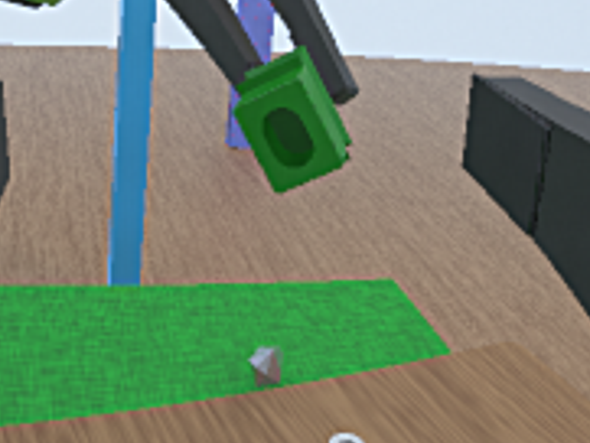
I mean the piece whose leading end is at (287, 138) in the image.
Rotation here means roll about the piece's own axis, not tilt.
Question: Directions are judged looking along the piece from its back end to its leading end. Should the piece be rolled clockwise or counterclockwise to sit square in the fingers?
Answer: clockwise
